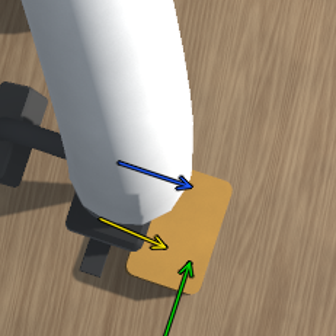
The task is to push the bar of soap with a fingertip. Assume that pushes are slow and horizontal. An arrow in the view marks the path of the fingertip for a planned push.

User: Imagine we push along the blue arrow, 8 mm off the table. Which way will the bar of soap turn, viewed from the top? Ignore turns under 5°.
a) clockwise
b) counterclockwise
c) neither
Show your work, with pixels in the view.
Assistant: The push goes from (119, 162) to (190, 186).
In the view, it goes mostly right.
The center of mass is at (177, 229).
The push's line passes above the center of mass.
Pushing right, above the center of mass, turns it clockwise.
Answer: a
